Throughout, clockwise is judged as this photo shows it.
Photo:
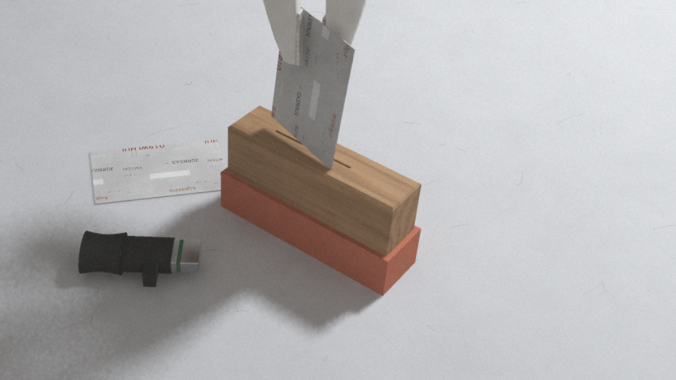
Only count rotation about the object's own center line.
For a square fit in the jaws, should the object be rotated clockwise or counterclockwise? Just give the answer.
Counterclockwise
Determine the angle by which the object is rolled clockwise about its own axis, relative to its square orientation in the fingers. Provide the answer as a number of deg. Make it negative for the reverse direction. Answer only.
31
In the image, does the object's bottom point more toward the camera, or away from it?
Away
